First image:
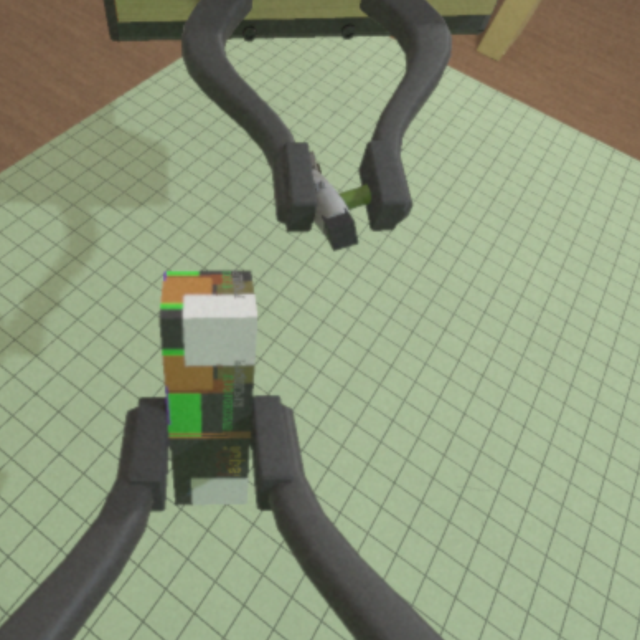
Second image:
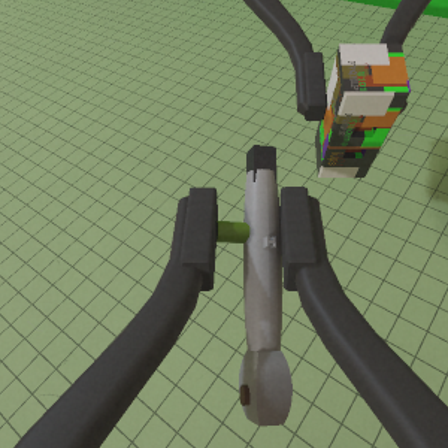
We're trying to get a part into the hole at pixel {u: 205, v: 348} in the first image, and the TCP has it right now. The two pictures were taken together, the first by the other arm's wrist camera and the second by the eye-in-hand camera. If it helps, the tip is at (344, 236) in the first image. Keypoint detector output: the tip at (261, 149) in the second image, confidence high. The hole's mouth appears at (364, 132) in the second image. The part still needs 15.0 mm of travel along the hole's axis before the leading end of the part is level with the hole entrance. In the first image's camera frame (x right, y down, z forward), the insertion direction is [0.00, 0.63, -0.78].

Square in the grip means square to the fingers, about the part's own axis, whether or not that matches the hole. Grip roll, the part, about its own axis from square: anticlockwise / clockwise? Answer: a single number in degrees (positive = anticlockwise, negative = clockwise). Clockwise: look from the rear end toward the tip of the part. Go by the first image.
-17.3
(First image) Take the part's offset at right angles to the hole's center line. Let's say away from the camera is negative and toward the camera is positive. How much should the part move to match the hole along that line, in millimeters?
-11.2 mm
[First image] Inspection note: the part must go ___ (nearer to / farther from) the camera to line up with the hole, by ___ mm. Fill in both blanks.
Farther from, 11.2 mm
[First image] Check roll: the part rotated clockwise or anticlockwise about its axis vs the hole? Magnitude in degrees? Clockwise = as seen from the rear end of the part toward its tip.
17.3 deg clockwise
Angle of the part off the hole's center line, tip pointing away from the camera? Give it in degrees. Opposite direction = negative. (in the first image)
-6.4
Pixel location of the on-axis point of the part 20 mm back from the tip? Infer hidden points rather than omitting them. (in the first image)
(325, 207)
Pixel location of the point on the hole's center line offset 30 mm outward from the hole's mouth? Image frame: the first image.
(205, 276)
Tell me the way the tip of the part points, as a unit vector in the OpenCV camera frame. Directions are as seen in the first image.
[0.00, 0.53, -0.85]
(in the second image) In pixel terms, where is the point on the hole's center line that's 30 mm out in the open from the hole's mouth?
(377, 233)
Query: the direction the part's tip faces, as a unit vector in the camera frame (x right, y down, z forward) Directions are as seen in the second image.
[0.00, -0.93, 0.36]
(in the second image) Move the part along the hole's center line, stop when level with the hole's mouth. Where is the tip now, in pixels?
(260, 97)
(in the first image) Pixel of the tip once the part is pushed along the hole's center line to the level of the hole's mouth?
(360, 272)
